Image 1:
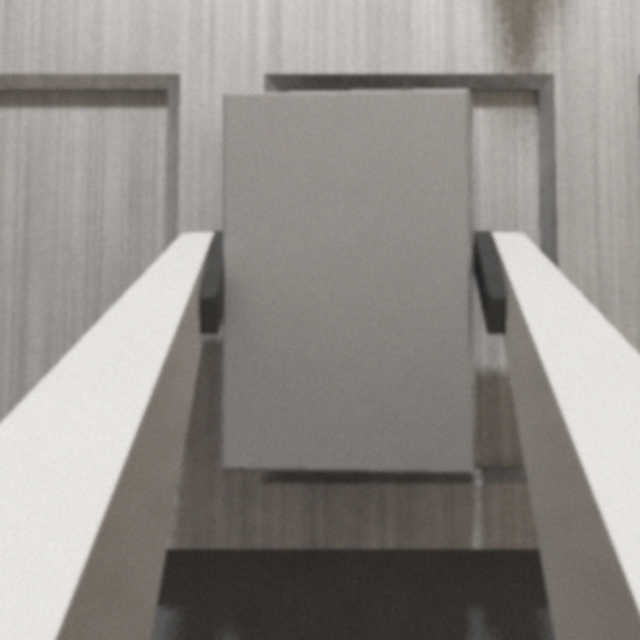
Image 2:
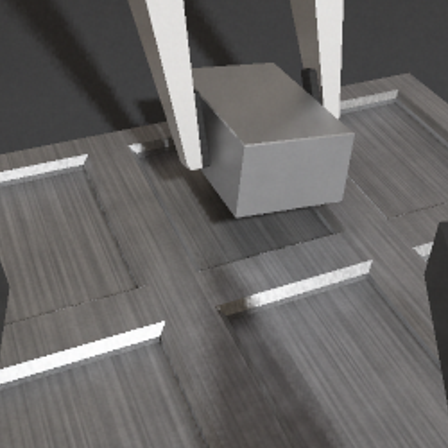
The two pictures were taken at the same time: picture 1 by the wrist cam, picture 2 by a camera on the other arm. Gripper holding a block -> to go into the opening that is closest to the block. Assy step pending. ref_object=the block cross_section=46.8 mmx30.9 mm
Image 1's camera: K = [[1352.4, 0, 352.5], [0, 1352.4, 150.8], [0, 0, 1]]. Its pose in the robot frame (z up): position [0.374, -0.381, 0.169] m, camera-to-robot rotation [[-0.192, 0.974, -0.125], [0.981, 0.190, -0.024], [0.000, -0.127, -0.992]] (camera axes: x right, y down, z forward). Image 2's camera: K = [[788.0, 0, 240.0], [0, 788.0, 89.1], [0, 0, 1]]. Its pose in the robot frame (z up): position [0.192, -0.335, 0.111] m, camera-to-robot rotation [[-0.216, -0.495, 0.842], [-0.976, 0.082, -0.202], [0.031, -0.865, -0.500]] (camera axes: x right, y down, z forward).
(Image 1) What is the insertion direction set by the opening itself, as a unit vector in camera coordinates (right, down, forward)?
[0.00, 0.13, 0.99]

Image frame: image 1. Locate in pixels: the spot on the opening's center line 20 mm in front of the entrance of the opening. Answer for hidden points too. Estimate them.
(416,268)

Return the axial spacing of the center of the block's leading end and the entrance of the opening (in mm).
5 mm

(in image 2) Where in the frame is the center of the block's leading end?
(252,165)

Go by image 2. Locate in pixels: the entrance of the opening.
(230,185)

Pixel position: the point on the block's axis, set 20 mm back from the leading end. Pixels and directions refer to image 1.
(345,279)

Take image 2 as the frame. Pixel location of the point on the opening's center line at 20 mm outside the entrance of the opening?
(231,124)

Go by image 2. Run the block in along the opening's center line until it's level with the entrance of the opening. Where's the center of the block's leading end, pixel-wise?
(251,179)

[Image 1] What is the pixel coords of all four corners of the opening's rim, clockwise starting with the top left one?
(277,86), (540,86), (547,469), (274,469)

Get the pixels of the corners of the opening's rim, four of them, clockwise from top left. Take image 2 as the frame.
(136,147), (252,123), (337,227), (201,264)

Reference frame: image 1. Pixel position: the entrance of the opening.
(410,274)

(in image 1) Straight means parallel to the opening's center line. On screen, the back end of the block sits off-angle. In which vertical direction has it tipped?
Down

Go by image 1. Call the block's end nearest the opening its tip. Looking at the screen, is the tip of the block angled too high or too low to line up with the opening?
Too high

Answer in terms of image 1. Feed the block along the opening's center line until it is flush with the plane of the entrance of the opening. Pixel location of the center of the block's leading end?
(362,276)

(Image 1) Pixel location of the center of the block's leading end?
(362,274)

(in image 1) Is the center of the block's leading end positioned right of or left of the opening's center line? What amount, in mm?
Left, 7 mm

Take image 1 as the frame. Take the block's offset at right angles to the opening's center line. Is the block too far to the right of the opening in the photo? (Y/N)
N

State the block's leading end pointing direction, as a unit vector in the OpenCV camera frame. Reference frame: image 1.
[0.11, 0.06, 0.99]

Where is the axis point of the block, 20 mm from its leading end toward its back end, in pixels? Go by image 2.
(260,101)
